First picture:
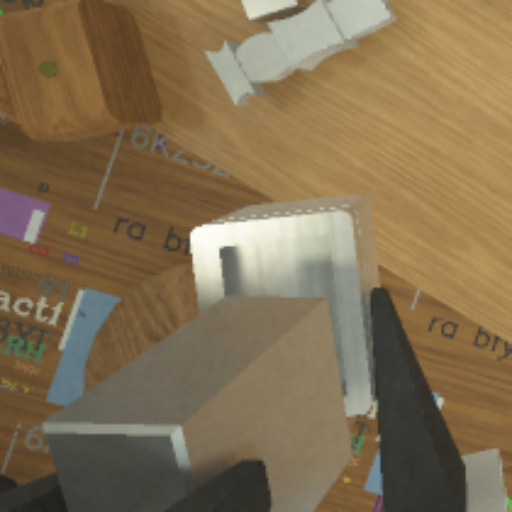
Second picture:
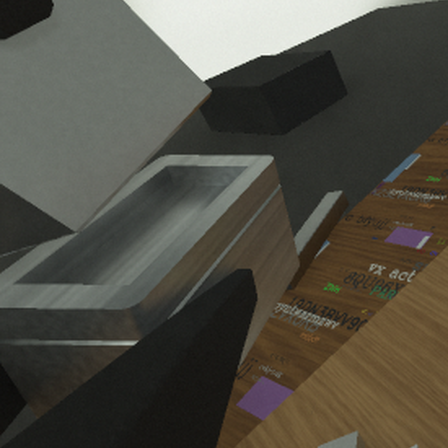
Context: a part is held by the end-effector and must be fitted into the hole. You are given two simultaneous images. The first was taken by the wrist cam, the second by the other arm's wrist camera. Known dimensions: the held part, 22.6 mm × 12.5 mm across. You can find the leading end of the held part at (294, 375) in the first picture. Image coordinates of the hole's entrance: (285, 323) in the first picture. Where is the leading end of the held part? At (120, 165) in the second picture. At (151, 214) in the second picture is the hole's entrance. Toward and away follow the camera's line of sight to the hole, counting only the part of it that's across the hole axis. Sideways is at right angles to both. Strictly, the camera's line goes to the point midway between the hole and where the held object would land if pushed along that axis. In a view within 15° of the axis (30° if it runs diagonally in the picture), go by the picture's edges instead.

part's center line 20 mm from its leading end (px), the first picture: (169, 499)
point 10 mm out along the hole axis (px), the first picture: (265, 347)
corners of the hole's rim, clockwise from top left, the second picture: (13, 283), (167, 165), (248, 166), (129, 285)
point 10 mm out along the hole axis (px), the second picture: (127, 152)
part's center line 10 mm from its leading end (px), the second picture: (43, 104)
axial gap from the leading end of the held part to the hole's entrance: 10.8 mm
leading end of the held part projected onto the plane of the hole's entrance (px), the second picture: (149, 235)
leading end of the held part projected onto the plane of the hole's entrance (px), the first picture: (311, 347)
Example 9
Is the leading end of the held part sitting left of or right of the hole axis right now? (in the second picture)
left
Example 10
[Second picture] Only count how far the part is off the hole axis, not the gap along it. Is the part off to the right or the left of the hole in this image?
The left
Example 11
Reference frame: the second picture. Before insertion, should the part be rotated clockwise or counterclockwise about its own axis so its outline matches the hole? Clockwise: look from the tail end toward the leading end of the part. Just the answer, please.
counterclockwise
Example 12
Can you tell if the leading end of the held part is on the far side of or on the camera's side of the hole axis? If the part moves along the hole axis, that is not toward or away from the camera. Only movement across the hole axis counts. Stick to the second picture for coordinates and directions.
camera's side
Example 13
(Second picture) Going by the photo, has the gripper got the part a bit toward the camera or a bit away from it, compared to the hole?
A bit toward the camera, 4.8 mm.
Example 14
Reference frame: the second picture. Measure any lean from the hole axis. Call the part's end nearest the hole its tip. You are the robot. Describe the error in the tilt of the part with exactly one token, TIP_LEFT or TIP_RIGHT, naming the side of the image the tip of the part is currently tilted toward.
TIP_RIGHT
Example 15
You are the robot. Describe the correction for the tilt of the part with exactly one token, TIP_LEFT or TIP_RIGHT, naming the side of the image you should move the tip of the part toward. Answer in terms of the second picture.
TIP_LEFT
